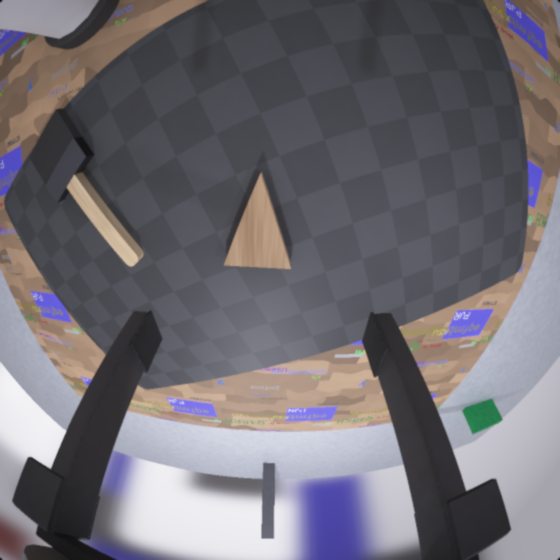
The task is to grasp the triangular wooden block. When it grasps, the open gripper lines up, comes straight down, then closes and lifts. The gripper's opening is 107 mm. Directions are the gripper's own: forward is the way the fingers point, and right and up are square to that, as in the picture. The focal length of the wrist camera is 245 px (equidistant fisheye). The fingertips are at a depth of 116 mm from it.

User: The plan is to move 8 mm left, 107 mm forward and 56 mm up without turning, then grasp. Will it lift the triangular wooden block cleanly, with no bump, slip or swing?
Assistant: Yes.

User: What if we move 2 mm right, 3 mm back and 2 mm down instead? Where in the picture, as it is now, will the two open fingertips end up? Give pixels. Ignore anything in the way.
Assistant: (160, 331) and (370, 333)

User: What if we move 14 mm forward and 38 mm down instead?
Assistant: (183, 352) and (347, 354)

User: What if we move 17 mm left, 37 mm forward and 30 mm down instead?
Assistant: (168, 320) and (317, 323)

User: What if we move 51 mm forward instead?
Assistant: (186, 275) and (344, 275)

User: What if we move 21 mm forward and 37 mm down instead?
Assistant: (185, 344) and (344, 346)

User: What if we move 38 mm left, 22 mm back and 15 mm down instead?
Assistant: (97, 365) and (291, 384)
